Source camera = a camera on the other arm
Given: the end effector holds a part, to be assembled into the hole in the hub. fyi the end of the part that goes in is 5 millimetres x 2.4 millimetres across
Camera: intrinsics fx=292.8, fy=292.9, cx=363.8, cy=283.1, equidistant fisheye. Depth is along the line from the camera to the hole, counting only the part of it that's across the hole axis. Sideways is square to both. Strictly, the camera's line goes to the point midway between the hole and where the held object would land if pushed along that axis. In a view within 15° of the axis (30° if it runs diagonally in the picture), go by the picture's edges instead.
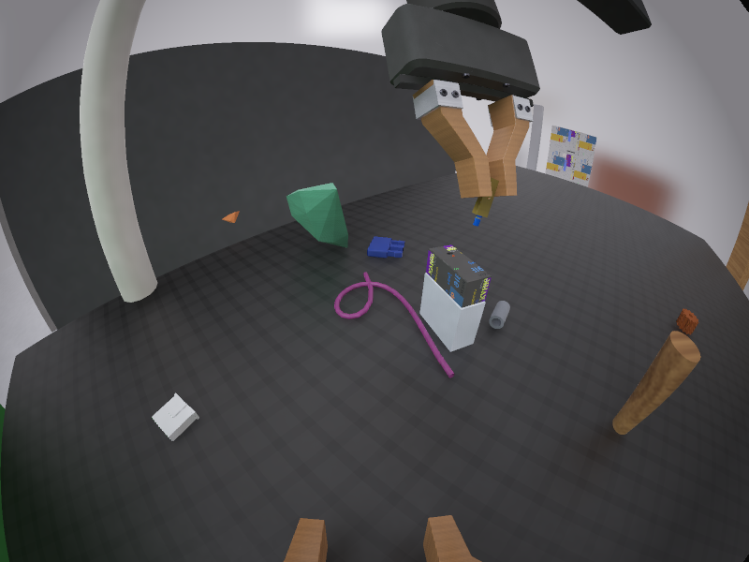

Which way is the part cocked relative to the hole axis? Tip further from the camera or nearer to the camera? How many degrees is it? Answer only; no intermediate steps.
10° nearer

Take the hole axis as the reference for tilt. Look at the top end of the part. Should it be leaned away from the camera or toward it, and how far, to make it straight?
Toward the camera, 10 degrees

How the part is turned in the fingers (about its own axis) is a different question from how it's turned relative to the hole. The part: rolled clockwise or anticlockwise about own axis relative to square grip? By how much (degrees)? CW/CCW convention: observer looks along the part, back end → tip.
Hard to tell from this view: probably between 48° clockwise and 14° anticlockwise. I'd look again from closer, or from another side.

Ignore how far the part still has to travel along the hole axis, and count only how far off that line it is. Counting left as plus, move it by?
14.8 mm

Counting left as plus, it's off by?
-14.8 mm

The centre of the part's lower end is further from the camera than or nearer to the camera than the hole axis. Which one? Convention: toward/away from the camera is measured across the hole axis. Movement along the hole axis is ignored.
Nearer

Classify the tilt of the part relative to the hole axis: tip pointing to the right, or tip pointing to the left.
Left

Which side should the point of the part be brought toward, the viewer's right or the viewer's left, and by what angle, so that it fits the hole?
The viewer's right, 12°

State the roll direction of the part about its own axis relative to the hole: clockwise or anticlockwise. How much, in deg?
Can't tell exactly from this view: probably between 51° clockwise and 11° anticlockwise. A closer look or another angle would help.

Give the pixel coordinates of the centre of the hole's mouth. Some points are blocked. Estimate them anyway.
(450, 253)

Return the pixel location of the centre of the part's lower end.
(475, 225)

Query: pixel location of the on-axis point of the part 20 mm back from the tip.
(486, 197)

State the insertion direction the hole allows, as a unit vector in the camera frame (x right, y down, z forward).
[0.01, 0.83, 0.55]

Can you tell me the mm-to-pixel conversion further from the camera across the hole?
0.6

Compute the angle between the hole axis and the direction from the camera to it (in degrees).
64

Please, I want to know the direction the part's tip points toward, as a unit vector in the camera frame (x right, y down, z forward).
[-0.25, 0.85, 0.46]

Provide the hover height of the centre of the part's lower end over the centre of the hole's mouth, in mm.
27.9

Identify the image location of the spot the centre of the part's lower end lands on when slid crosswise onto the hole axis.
(454, 217)

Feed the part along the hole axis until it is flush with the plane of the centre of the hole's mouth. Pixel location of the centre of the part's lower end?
(469, 261)

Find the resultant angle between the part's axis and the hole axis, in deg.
16

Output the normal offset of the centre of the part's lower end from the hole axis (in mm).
16.7
